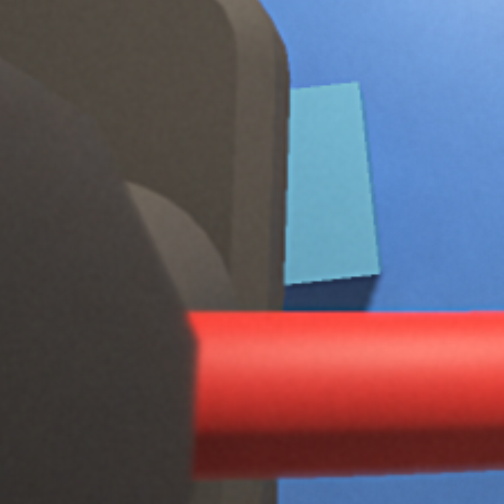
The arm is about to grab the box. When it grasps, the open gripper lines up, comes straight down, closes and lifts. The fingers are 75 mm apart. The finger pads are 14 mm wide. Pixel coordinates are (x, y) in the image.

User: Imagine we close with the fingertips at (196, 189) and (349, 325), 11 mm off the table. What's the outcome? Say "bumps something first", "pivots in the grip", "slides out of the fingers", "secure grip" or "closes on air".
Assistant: slides out of the fingers
